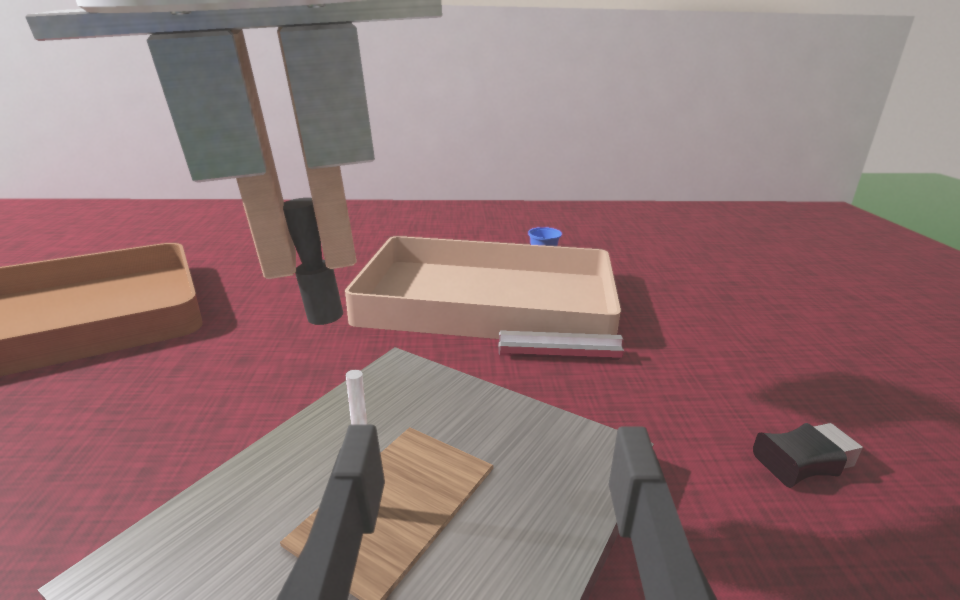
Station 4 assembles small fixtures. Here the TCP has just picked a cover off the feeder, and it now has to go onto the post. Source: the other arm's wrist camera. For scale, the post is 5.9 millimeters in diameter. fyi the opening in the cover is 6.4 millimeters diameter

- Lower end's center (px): (325, 316)
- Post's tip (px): (354, 374)
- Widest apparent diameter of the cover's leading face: 37 px
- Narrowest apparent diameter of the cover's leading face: 16 px
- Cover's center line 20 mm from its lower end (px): (314, 270)
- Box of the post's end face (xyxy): [345, 369, 362, 379]
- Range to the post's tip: 20.1 cm
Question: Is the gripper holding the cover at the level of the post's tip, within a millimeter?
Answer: No
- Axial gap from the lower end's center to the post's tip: 11.7 mm
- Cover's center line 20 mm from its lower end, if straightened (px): (319, 269)
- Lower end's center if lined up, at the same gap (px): (351, 346)
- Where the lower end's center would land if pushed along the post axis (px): (328, 341)
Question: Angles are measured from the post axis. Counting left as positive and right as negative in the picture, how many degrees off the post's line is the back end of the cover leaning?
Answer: 6°
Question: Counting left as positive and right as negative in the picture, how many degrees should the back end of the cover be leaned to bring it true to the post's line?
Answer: -6°
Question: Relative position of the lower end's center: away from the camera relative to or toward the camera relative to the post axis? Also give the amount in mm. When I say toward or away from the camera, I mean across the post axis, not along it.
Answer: Away, 25.7 mm
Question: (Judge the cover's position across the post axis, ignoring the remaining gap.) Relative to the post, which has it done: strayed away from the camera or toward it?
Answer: away
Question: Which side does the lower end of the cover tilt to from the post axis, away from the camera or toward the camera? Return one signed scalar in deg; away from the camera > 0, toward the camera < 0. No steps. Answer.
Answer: 0
